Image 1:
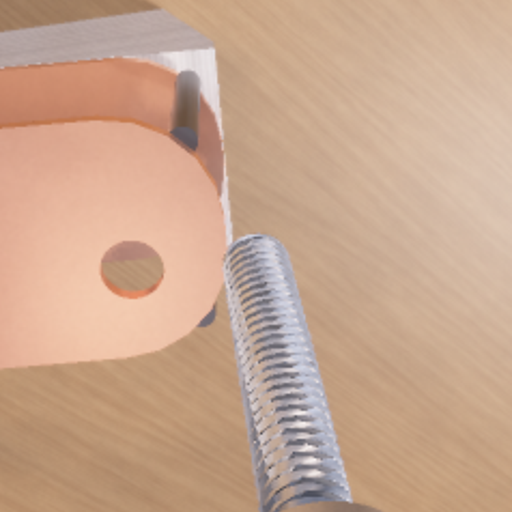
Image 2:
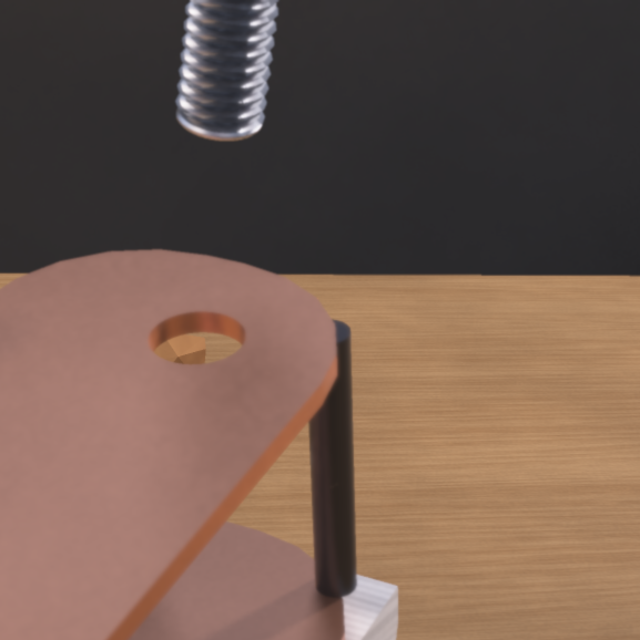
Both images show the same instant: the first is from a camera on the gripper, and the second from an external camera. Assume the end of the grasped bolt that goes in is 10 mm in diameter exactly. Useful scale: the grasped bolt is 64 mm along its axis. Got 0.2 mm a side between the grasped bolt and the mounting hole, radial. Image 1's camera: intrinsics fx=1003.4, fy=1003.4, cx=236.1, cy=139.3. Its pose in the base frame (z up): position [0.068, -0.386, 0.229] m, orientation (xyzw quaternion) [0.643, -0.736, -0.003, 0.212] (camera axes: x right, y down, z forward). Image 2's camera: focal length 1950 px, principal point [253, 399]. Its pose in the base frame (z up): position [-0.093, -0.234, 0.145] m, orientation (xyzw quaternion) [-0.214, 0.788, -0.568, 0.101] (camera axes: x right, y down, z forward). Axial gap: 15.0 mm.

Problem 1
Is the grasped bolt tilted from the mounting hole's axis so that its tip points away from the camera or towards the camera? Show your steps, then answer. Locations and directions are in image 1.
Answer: If it were straight, the grasped bolt would be seen about 25° from end-on
It's seen about 34° from end-on
Its back end leans 34 - 25 = 9° away from the camera, so its tip points towards the camera
So: towards
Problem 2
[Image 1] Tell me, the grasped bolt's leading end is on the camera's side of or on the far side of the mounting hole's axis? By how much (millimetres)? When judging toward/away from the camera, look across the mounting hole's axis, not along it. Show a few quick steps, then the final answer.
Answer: Image 1: tip at [255, 259], mounting hole at [131, 269]
Image 2: tip at [218, 121], mounting hole at [197, 337]
Let g be the gap along the axis, d the offset away from image 1's camera, and s the offset to the right in image 1
s ≈ 18.8 mm
In image 1 it looks -4.3 mm out along the axis: 0.44 g + 0.89 d - 0.12 s = -4.3
In image 2 it looks 23.8 mm out along the axis: 0.84 g - 0.34 d + 0.42 s = 23.8
Solving: g = 15.0 mm, d = -9.7 mm
So: 9.7 mm to the camera's side
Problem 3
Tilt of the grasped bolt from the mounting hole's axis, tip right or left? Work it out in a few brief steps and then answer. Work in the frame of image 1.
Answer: Tip at [255, 259]
30 mm back along its center line: [283, 398]
If it were straight, that would be at [265, 369]
The difference has a component of 21.0 px right
At about 8.42 px/mm, that's 21.0 / 8.42 = 2.5 mm
Its back end leans asin(2.5 / 30) = 5° that way, so its tip points left
So: left
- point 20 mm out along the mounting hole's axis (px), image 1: [121, 331]
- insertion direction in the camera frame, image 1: [-0.02, -0.32, 0.95]
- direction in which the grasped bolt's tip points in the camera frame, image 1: [-0.10, -0.45, 0.89]
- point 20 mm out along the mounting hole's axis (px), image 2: [184, 170]
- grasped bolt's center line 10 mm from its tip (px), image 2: [228, 38]
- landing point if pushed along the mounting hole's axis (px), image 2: [226, 238]
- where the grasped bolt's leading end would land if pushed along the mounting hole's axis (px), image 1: [251, 219]
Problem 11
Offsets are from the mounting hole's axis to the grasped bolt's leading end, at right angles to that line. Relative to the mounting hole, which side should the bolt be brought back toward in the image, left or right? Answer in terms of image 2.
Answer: Left
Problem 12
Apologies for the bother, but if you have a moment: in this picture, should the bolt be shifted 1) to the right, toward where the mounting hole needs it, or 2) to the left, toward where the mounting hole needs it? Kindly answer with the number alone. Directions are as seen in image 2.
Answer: 2
